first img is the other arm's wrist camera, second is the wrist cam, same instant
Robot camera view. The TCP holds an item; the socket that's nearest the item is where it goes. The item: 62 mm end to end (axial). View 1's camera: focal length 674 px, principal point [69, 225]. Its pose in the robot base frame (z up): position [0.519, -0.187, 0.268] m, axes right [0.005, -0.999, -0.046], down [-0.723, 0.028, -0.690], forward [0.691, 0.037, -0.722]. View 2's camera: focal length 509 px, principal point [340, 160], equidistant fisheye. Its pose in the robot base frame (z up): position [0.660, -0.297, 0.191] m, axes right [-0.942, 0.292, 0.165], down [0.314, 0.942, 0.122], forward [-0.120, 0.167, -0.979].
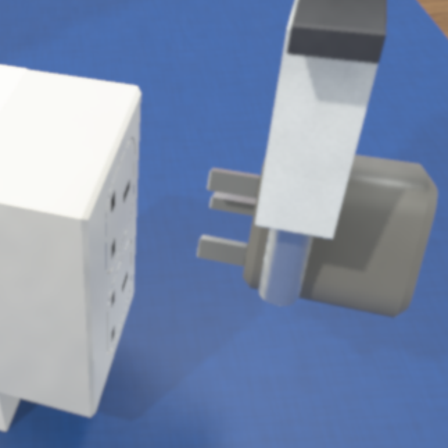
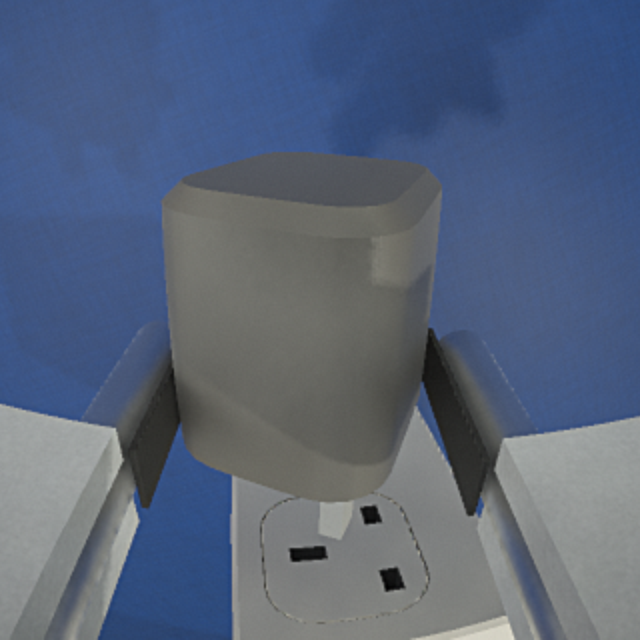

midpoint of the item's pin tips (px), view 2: [308, 476]

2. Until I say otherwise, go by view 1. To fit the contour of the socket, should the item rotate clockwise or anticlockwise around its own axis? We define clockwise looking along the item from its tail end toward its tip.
anticlockwise
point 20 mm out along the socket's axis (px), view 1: [180, 217]

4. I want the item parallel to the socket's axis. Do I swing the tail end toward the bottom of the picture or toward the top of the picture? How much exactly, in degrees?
down, 1°
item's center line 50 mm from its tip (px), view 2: [313, 246]
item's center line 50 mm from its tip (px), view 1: [373, 233]
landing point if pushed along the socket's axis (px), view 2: [311, 557]
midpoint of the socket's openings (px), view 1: [120, 206]
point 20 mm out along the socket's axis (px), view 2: [341, 494]
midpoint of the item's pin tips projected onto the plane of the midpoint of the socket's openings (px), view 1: [126, 189]

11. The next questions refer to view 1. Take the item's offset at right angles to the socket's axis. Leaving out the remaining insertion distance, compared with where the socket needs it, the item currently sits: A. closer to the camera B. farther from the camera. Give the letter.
B

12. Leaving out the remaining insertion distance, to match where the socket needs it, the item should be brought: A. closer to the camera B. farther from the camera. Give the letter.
A

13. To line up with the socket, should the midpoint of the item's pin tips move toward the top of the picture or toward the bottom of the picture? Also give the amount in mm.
down, 5.7 mm
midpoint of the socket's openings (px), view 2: [340, 550]
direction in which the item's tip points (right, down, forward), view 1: [-0.94, -0.18, 0.29]
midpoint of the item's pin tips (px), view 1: [208, 205]

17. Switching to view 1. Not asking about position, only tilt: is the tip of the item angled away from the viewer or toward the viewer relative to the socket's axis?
away

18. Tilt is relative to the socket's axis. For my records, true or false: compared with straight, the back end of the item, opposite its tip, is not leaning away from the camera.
True

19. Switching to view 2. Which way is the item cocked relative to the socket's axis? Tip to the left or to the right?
left
